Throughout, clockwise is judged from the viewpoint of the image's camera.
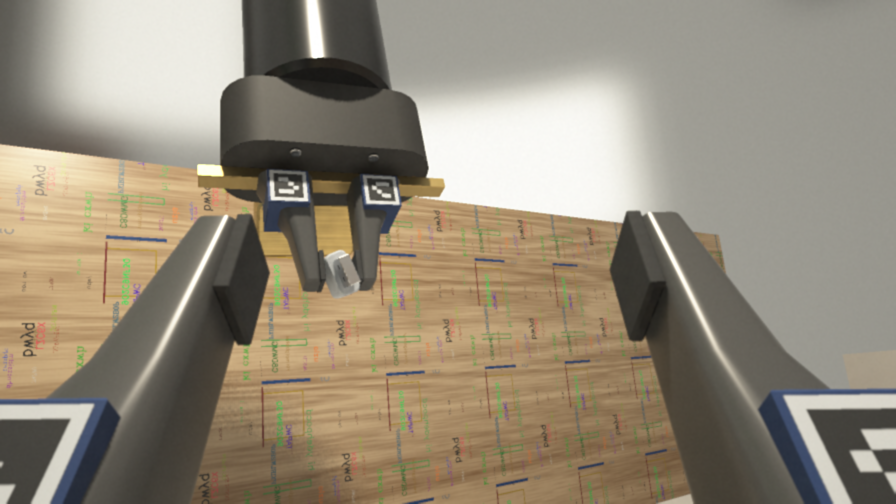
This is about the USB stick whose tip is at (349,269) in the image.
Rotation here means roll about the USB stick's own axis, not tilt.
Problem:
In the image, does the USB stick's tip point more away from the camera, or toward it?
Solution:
Toward
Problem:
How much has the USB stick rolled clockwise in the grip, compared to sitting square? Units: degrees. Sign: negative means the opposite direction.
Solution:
-22
